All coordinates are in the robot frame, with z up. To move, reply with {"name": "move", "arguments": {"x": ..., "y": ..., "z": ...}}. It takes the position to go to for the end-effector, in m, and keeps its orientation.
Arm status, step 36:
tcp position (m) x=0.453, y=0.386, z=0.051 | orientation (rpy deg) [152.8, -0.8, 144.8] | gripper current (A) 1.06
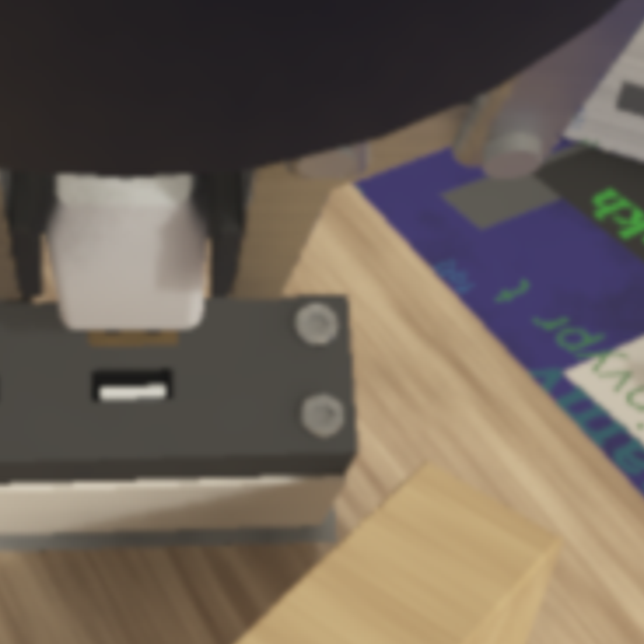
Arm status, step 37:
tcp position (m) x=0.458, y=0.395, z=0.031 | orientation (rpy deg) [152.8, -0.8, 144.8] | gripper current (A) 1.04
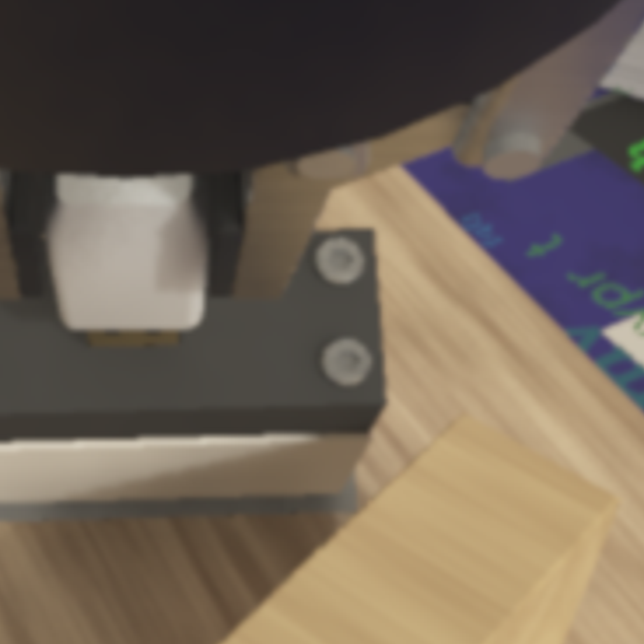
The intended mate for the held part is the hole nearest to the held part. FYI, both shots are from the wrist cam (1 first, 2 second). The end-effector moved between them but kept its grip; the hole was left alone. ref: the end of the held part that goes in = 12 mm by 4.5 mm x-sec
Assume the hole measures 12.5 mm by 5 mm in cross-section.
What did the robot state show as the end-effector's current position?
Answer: x=0.458, y=0.395, z=0.031
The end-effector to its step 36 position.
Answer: {"name": "move", "arguments": {"x": 0.453, "y": 0.386, "z": 0.051}}
